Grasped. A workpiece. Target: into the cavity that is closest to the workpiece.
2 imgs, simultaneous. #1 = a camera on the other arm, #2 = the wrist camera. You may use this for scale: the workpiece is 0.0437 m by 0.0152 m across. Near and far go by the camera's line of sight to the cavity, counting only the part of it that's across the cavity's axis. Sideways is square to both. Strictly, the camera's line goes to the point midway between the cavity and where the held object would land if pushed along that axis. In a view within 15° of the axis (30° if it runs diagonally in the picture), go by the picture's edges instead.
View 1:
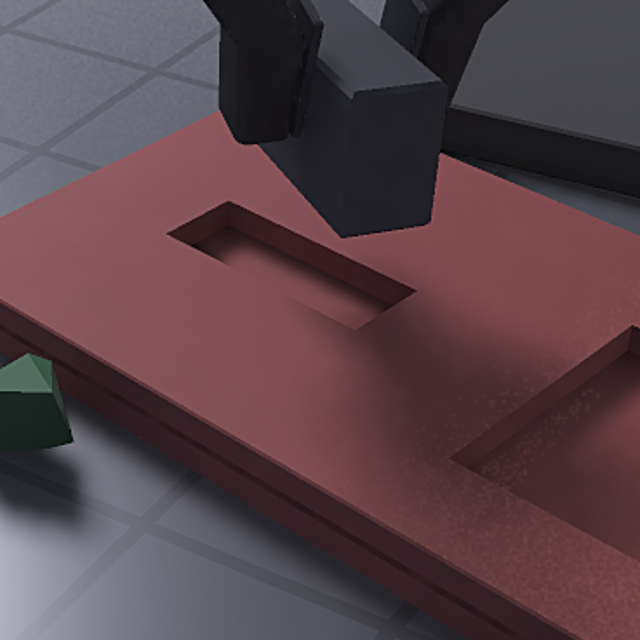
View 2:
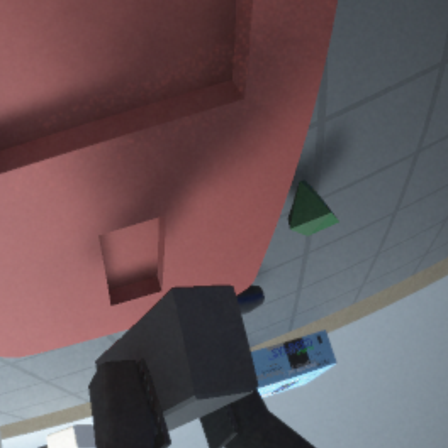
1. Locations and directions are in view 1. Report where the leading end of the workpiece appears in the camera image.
[327, 173]
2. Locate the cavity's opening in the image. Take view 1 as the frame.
[288, 261]
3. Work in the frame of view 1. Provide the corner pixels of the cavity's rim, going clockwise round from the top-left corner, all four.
[165, 233], [228, 200], [417, 290], [355, 330]
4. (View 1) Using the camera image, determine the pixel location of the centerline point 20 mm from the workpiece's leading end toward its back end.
[337, 47]
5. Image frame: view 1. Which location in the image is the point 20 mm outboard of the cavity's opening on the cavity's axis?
[289, 153]
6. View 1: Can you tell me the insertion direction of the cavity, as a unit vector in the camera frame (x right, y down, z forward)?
[0.01, 0.69, 0.72]
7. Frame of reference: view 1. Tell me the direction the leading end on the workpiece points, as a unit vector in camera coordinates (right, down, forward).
[-0.03, 0.73, 0.68]
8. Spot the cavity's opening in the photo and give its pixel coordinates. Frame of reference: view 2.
[135, 267]
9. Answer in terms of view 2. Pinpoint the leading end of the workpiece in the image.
[156, 326]
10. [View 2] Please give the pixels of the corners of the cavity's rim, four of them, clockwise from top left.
[98, 235], [165, 215], [162, 291], [110, 306]
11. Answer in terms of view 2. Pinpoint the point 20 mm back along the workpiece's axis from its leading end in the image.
[172, 410]
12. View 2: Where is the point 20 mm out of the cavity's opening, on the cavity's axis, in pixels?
[156, 339]
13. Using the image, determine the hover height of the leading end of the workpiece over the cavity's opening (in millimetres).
19.4 mm
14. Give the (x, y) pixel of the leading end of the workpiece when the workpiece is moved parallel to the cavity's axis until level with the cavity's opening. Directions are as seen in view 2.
[134, 253]
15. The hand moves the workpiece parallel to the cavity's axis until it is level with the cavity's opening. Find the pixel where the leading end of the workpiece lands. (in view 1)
[323, 278]
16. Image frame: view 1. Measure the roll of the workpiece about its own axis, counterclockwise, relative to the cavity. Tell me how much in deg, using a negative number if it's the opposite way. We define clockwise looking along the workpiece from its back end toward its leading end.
-25.0
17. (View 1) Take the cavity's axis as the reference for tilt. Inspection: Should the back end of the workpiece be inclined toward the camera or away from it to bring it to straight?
The back end should be inclined 3.1° toward the camera.
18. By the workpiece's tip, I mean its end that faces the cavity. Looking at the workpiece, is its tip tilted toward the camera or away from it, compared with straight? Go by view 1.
toward
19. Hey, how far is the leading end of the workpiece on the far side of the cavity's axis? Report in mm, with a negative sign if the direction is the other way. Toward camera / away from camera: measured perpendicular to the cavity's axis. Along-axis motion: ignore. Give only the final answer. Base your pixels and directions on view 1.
-5.4
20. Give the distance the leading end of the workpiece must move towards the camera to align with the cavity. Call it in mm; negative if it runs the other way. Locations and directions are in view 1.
-5.4
